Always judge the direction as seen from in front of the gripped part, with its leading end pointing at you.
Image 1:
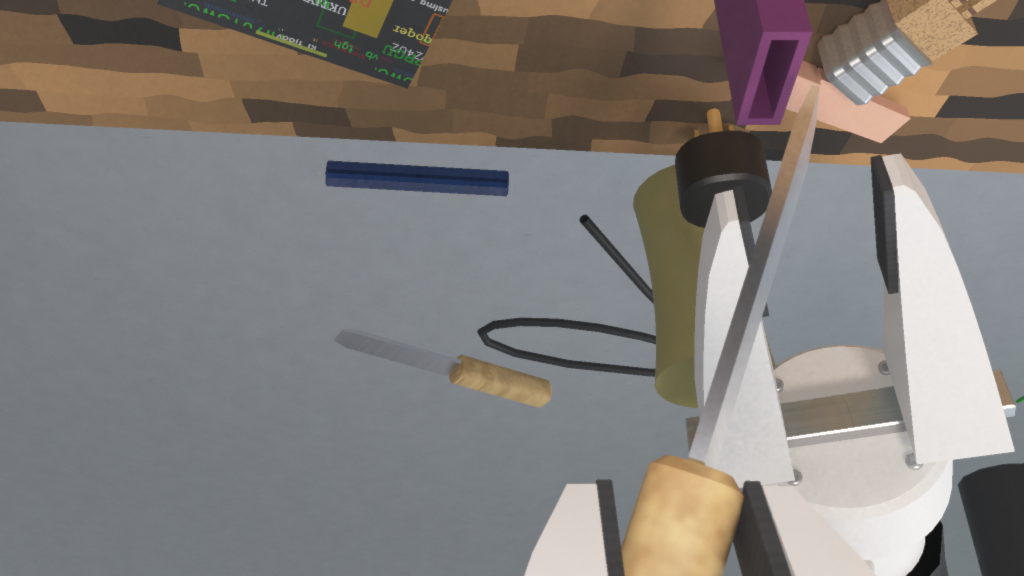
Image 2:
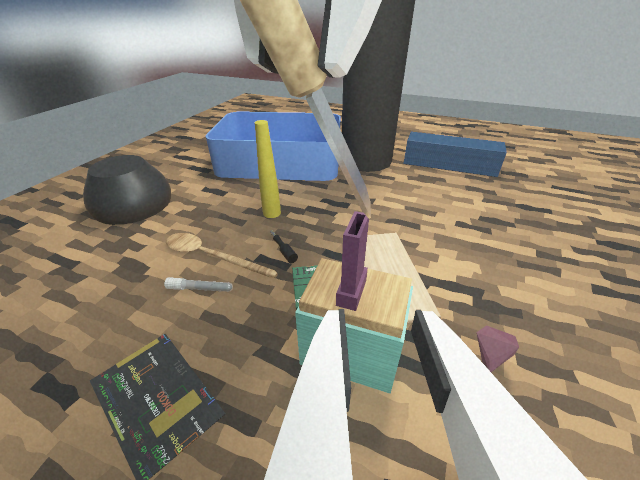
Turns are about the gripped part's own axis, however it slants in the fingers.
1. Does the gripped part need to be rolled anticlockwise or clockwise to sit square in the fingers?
anticlockwise
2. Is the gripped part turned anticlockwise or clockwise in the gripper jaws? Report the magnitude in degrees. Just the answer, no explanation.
16° clockwise
